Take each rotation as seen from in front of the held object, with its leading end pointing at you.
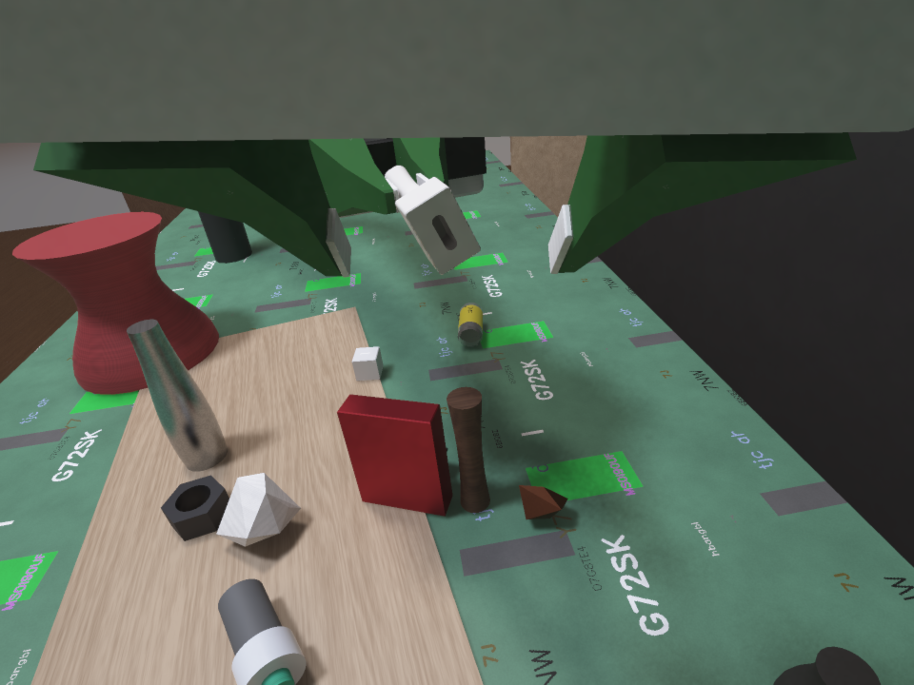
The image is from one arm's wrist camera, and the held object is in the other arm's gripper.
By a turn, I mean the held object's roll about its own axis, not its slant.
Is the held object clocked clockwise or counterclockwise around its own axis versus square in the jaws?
counterclockwise

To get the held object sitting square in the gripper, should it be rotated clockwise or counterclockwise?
clockwise
